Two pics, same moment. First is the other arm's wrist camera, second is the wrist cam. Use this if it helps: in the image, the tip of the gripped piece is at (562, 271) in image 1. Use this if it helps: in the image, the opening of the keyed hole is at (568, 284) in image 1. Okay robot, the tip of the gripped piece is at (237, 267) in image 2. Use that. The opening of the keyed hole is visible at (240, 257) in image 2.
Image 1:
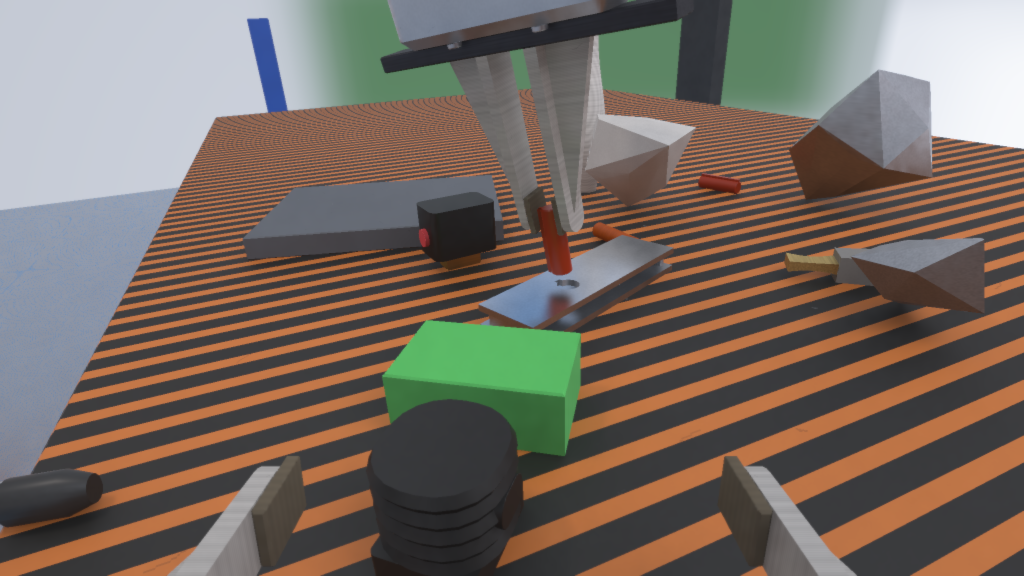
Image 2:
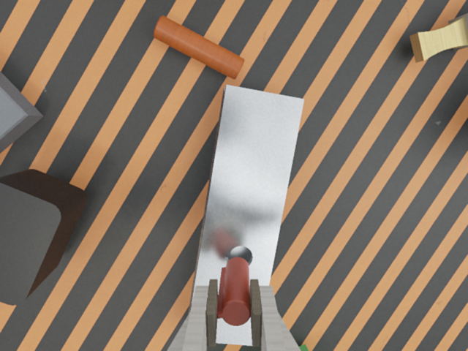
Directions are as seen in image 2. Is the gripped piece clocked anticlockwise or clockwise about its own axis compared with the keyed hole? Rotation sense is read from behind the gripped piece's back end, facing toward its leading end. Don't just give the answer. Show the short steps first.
Across its leading end, its midline runs from (225, 269) to (249, 265)
Matched to the keyed hole, that would run from (225, 265) to (249, 269)
So it's rolled about 19° anticlockwise
Final answer: anticlockwise
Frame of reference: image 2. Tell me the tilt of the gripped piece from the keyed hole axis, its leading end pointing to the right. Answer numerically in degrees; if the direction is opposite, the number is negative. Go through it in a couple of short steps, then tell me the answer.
Leading end at (237, 267)
20 mm back along its center line: (236, 299)
If it were straight, that would be at (245, 295)
The difference has a component of 10.3 px to the left
At about 3.33 px/mm, that's 10.3 / 3.33 = 3.1 mm
Its back end leans asin(3.1 / 20) = 9° that way, so its leading end points to the right
Final answer: 9
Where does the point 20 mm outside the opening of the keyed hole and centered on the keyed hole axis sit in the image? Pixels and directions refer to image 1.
(568, 238)
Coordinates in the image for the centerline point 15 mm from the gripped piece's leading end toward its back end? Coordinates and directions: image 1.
(556, 236)
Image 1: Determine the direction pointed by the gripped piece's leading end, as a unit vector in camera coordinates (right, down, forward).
[0.20, 0.90, 0.39]
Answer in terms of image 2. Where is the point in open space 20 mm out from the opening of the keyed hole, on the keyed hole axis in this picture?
(249, 282)
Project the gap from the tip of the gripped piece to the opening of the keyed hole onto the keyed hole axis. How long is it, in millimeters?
5.7 mm
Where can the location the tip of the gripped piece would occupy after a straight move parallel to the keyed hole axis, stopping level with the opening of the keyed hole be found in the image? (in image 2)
(235, 261)
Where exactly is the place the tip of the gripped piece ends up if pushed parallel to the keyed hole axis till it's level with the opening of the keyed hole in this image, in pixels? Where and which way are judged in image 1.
(562, 284)
